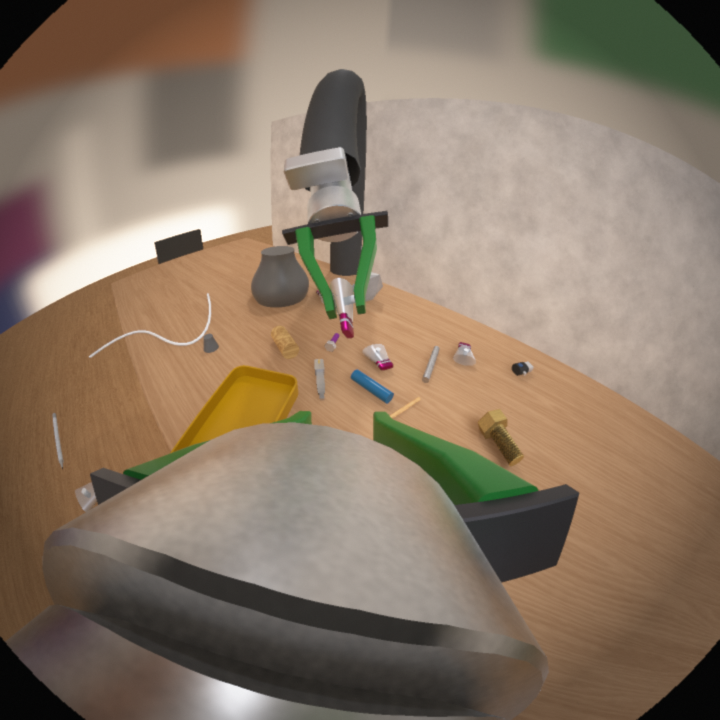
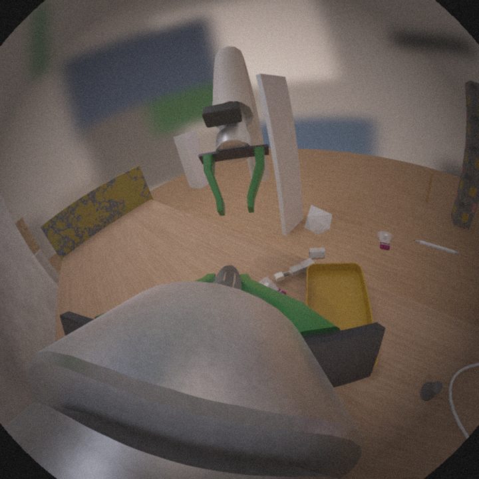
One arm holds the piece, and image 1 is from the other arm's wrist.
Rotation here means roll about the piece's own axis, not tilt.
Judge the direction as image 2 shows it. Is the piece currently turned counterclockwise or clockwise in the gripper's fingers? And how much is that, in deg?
clockwise, 8°

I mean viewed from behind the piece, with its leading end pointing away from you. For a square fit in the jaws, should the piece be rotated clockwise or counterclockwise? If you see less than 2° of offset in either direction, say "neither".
counterclockwise

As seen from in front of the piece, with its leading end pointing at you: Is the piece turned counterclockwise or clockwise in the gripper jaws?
counterclockwise

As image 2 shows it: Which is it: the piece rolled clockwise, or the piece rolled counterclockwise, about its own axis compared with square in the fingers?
clockwise
